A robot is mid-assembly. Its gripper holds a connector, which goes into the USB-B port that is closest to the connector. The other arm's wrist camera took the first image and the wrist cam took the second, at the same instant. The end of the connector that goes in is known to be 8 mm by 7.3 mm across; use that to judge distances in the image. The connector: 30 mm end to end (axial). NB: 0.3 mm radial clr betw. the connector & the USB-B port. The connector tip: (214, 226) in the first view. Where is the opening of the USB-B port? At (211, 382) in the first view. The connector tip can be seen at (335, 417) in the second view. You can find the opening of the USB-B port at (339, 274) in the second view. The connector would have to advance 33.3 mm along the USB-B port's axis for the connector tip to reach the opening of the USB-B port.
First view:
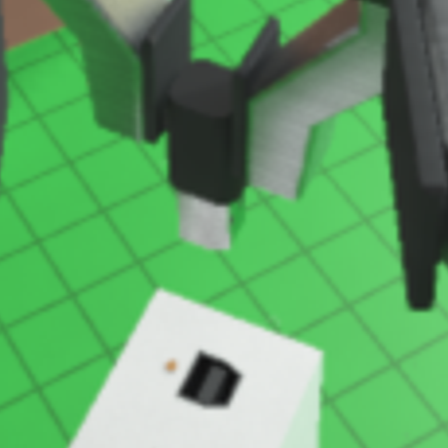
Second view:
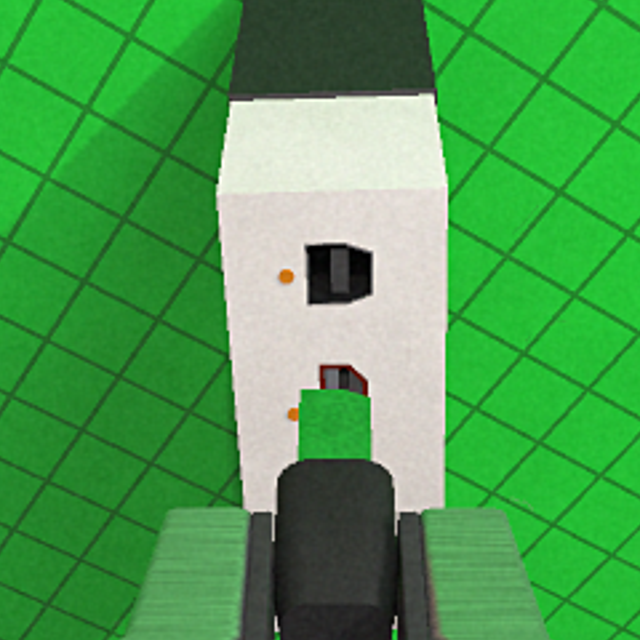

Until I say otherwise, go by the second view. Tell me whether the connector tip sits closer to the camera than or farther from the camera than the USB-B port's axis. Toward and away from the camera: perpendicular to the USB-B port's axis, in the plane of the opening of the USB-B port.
Closer
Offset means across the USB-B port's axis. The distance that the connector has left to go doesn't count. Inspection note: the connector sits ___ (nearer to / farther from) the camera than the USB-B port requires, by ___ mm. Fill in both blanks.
Nearer to, 2.6 mm
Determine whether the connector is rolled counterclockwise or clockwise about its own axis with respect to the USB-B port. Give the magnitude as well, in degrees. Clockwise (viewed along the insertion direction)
2 deg clockwise
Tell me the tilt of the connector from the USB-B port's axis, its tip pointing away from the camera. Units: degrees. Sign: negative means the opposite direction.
-3
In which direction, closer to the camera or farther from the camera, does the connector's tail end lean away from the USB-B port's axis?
Farther
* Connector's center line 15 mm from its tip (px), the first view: (212, 159)
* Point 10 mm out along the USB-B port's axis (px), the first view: (211, 342)
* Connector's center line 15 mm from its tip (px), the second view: (335, 517)
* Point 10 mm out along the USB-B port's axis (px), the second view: (339, 317)
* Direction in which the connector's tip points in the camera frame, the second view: [0.01, -0.57, 0.82]
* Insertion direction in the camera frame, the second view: [0.01, -0.53, 0.85]
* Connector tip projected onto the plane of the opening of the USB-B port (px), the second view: (334, 256)
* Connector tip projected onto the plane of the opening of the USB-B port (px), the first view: (215, 367)
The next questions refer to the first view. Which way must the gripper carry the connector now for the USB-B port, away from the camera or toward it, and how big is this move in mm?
Toward the camera, 2.6 mm.
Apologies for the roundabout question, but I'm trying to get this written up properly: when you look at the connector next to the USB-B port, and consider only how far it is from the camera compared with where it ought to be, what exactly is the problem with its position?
It's too far from the camera
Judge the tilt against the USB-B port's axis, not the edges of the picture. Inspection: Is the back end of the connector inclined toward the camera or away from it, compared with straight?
The back end is inclined 2° toward the camera.
